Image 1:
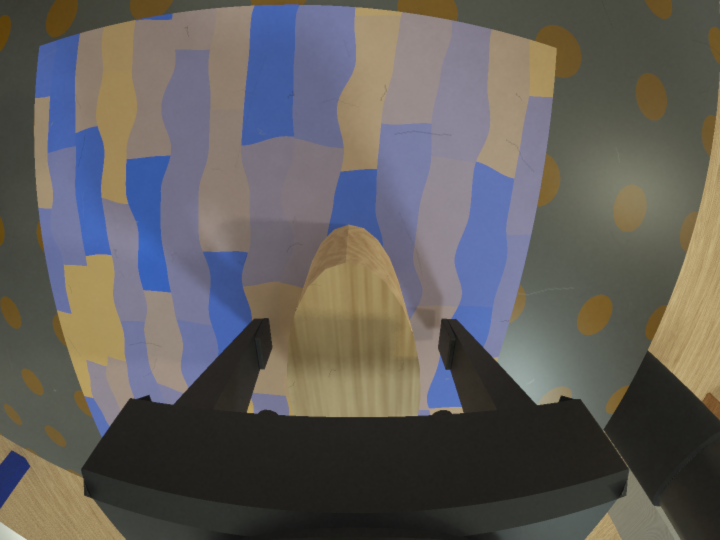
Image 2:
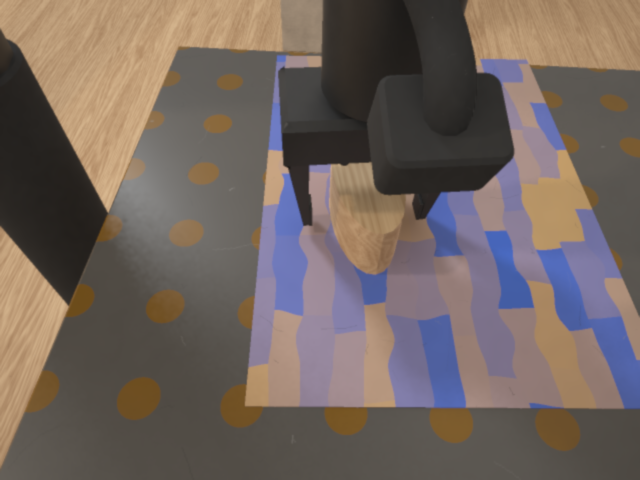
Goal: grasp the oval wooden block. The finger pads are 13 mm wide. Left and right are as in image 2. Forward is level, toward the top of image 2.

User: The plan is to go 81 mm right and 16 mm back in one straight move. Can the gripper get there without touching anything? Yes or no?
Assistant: No
